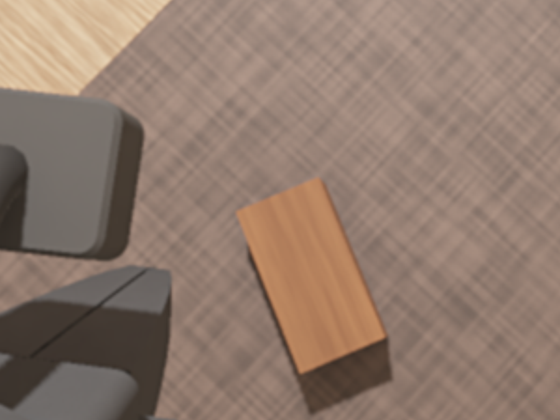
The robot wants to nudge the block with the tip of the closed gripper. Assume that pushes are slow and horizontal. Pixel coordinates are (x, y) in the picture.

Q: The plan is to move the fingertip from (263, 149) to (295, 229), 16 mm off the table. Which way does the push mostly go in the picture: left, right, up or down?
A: down

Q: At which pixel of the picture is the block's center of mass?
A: (313, 275)

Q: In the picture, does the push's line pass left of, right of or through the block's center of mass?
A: Through it

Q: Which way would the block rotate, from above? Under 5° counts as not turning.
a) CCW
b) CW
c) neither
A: c
